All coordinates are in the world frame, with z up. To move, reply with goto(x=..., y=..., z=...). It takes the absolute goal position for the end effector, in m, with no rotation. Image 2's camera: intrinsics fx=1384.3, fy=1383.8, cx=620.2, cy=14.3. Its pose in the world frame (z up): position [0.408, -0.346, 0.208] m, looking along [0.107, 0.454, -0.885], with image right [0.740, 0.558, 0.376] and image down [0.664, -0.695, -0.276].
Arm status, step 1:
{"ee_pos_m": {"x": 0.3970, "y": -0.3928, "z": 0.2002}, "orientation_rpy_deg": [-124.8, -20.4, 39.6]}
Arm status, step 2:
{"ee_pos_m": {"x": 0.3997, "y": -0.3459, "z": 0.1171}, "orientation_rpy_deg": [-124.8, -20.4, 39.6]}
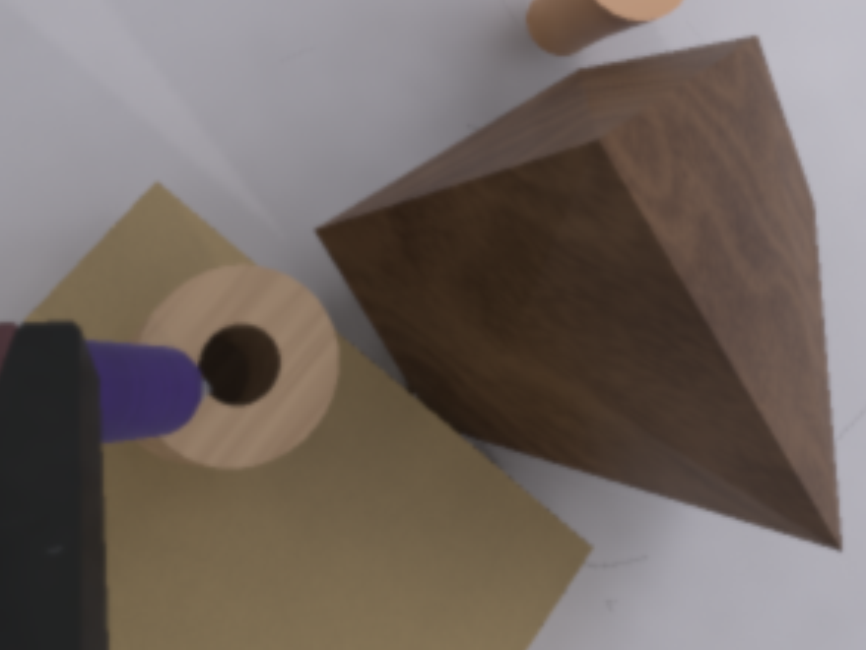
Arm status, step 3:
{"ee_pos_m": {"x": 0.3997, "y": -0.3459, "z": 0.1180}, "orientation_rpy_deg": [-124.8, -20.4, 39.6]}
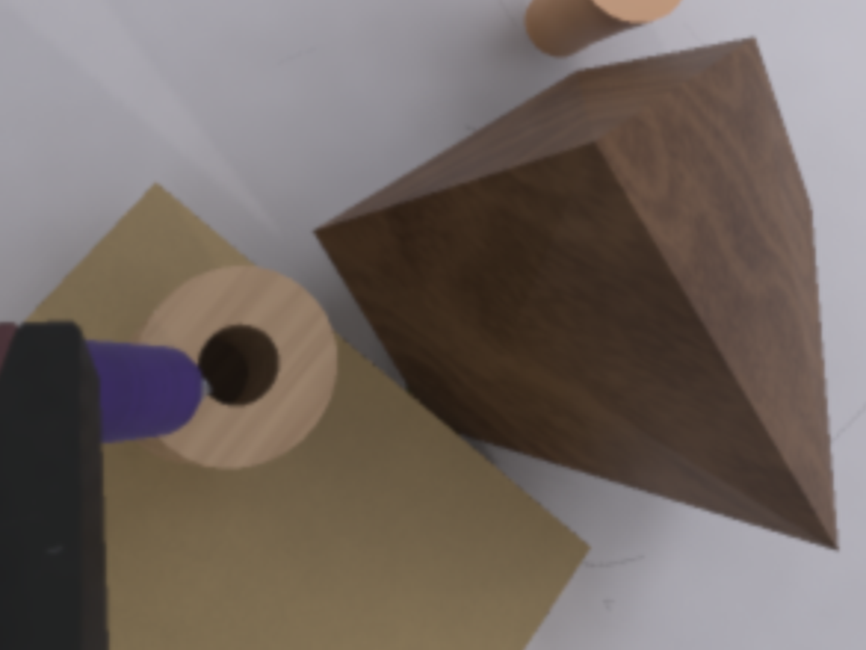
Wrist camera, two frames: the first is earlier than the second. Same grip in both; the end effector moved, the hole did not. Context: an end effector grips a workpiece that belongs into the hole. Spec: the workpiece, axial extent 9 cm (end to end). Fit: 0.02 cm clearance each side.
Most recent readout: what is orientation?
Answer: [-124.8, -20.4, 39.6]
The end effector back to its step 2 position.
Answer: goto(x=0.3997, y=-0.3459, z=0.1171)
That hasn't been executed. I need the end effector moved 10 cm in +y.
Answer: goto(x=0.3997, y=-0.2459, z=0.1180)
